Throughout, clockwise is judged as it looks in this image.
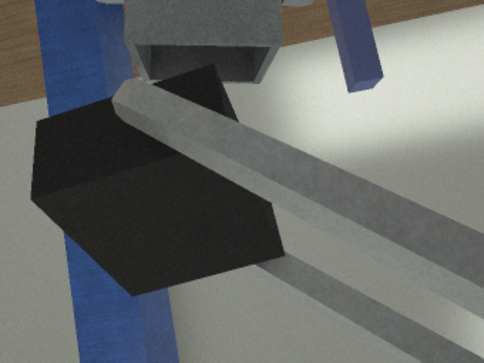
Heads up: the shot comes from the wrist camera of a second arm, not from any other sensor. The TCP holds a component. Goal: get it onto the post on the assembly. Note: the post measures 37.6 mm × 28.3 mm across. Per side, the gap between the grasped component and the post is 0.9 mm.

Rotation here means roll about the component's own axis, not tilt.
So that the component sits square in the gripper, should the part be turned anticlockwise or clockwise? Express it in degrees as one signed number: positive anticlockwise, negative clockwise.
-15
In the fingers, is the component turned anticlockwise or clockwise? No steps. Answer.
anticlockwise
